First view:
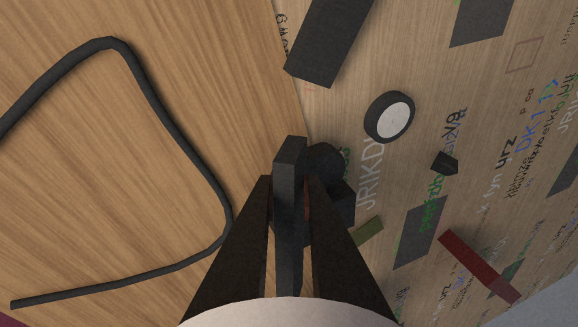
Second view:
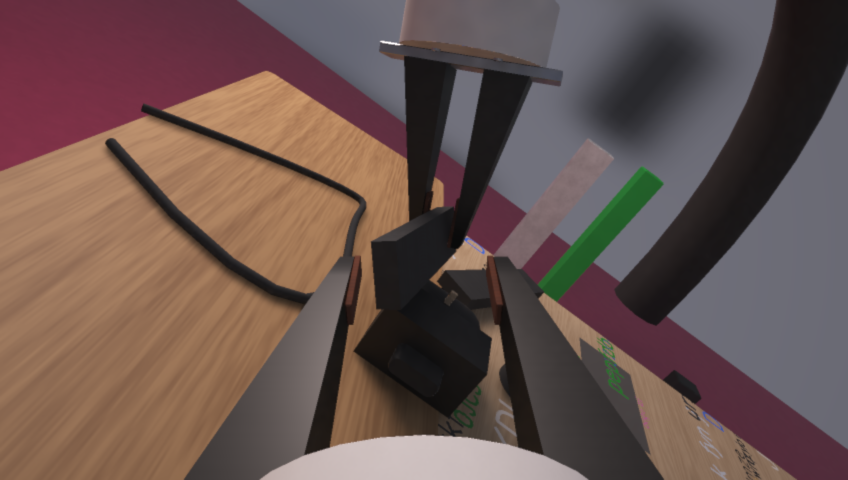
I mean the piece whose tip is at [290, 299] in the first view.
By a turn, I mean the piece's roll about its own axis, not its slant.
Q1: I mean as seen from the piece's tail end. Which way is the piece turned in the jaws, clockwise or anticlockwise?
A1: clockwise
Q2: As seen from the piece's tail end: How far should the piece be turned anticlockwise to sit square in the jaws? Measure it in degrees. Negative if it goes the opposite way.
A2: 15
